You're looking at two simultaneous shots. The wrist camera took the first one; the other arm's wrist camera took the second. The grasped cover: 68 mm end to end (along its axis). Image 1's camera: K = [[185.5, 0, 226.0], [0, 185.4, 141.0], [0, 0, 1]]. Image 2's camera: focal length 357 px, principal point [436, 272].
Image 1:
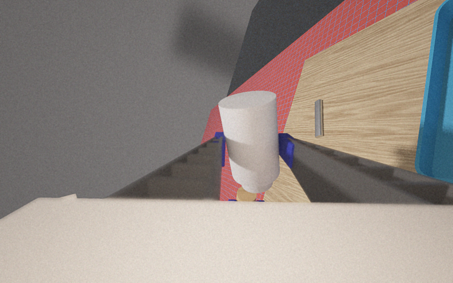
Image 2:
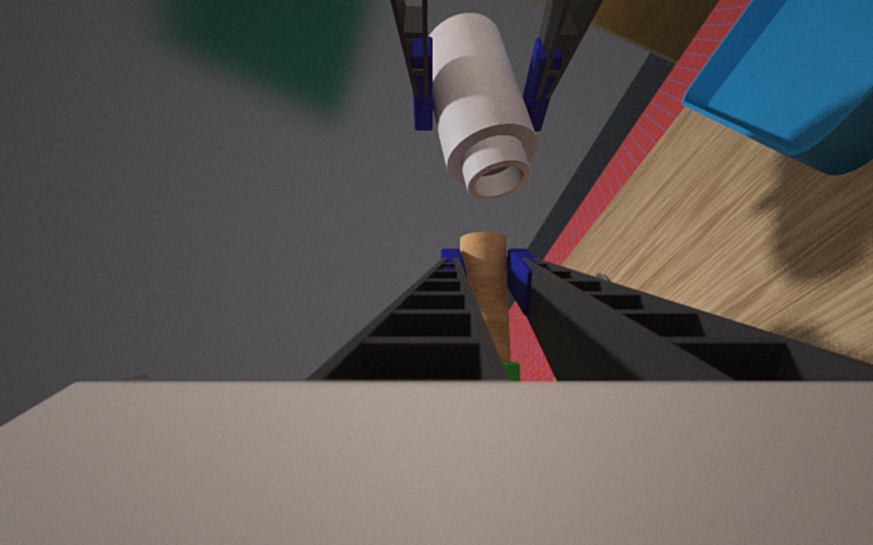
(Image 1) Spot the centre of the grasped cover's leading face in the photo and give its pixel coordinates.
[256, 182]
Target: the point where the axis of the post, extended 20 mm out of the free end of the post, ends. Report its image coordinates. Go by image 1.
[248, 178]
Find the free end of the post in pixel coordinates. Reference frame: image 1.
[246, 193]
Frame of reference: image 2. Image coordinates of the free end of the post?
[482, 238]
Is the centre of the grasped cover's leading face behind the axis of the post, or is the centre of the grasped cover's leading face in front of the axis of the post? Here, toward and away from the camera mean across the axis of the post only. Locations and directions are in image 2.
In front
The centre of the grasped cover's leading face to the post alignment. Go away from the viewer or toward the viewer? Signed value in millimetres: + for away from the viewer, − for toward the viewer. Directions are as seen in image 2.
3.9
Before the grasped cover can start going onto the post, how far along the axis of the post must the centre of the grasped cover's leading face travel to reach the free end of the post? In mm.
21.2 mm
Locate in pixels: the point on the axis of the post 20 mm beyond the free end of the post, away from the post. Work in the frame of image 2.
[481, 190]
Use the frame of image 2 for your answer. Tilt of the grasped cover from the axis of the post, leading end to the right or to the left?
Right
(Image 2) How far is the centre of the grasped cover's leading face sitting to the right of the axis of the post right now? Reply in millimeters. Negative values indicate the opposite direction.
6.8
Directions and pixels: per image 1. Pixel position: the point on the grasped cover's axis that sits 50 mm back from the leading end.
[249, 125]
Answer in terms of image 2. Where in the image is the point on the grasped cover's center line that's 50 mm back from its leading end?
[470, 85]
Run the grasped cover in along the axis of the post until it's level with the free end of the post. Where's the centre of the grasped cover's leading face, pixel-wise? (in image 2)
[500, 234]
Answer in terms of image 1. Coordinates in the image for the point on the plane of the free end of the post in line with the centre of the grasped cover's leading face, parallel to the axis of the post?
[254, 198]
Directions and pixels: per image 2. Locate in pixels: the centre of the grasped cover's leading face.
[498, 182]
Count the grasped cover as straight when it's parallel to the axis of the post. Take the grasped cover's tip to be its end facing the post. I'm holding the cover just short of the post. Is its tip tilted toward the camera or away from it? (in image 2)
Toward the camera.
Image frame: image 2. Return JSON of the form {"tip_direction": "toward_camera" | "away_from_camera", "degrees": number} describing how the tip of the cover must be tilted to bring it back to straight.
{"tip_direction": "away_from_camera", "degrees": 7}
